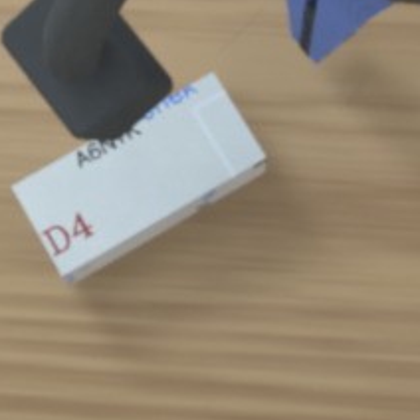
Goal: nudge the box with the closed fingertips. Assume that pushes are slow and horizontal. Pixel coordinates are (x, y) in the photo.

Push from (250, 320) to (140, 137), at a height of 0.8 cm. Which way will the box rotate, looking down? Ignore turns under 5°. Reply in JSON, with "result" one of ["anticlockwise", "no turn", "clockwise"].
{"result": "anticlockwise"}
